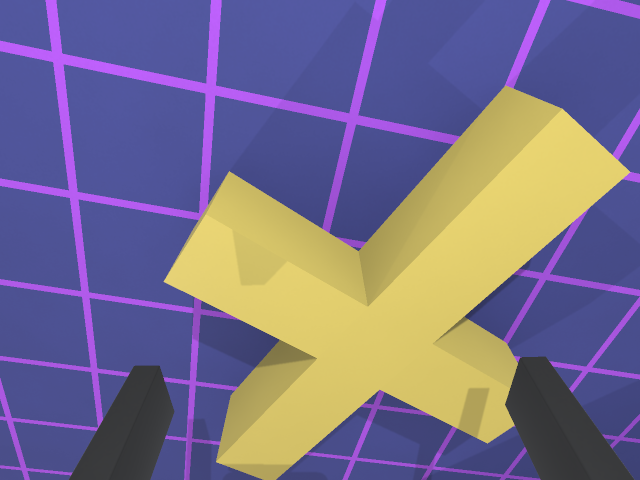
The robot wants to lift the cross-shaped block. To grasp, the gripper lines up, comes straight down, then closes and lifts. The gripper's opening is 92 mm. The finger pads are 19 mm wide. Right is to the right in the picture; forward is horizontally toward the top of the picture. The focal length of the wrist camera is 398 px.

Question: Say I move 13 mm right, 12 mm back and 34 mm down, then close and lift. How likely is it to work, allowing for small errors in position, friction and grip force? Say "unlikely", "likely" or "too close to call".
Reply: likely

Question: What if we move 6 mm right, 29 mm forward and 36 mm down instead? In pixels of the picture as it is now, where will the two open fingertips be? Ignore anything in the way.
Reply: [207, 230] and [504, 223]

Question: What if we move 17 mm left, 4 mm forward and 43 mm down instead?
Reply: [155, 282] and [415, 276]

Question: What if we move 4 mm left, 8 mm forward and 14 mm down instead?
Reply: [165, 330] and [484, 323]

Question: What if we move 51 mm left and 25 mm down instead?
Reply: [34, 325] and [319, 318]

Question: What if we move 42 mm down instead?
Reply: [205, 293] and [462, 287]

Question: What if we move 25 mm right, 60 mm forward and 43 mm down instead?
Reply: [262, 121] and [586, 112]

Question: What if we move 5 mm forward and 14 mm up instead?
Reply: [144, 425] and [541, 416]

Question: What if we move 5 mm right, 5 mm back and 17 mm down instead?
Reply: [204, 355] and [499, 348]
